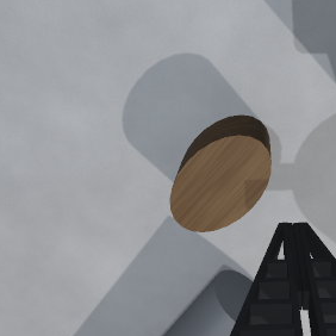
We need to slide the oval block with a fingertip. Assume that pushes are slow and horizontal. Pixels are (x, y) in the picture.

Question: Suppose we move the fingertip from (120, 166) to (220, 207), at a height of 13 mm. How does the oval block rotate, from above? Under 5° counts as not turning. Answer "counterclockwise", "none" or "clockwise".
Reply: counterclockwise
